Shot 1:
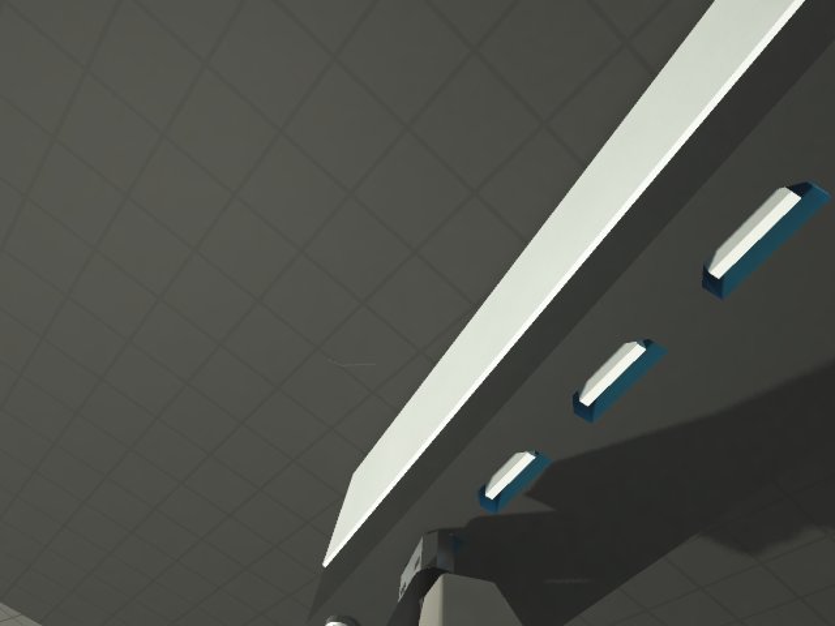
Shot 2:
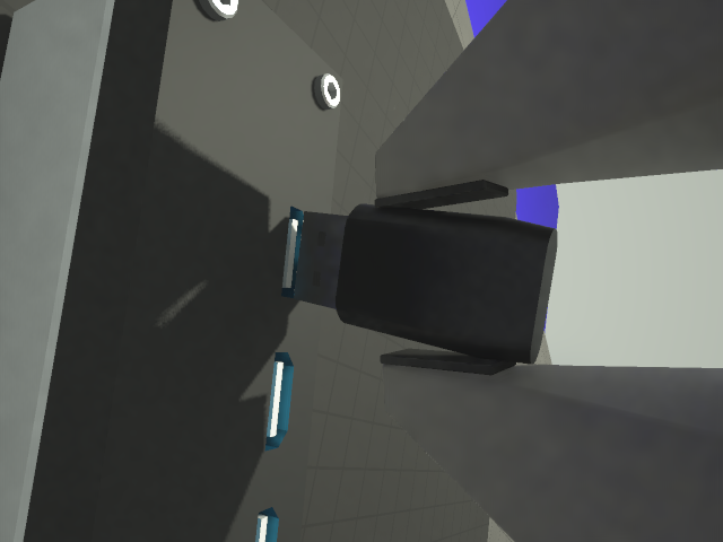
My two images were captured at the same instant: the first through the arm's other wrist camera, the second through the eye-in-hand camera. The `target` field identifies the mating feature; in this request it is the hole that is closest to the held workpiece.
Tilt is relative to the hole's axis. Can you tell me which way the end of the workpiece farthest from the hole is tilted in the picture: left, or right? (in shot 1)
Right
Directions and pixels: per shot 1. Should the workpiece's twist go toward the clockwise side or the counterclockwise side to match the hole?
clockwise
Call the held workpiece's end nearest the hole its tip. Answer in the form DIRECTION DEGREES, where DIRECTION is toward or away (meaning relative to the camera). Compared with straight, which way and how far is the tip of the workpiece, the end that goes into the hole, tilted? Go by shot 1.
away 8
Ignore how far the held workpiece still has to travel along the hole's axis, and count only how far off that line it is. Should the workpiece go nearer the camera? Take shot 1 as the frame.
No
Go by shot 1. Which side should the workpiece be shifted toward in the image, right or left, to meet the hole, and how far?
Right, 1.1 mm
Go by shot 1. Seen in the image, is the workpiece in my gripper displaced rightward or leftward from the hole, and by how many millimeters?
Leftward, 1.1 mm
